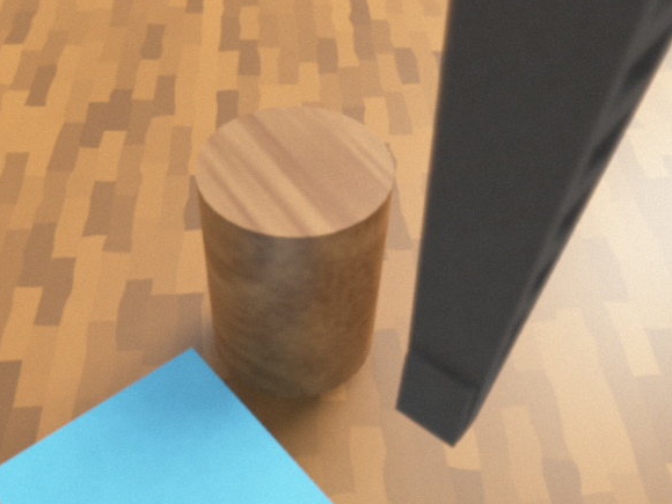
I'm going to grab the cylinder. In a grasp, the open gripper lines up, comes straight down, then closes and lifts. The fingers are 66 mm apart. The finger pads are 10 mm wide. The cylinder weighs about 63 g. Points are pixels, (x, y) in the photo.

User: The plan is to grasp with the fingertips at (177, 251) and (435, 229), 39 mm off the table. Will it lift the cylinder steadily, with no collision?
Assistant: Yes
